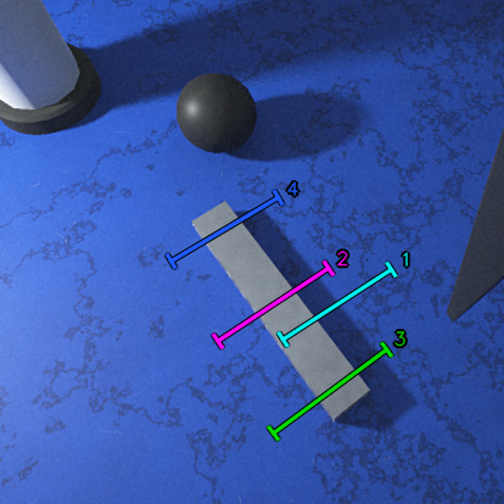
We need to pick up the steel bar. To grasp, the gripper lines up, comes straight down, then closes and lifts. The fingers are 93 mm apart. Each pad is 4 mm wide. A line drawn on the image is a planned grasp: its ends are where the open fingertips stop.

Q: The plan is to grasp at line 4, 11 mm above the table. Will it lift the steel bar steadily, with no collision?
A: No
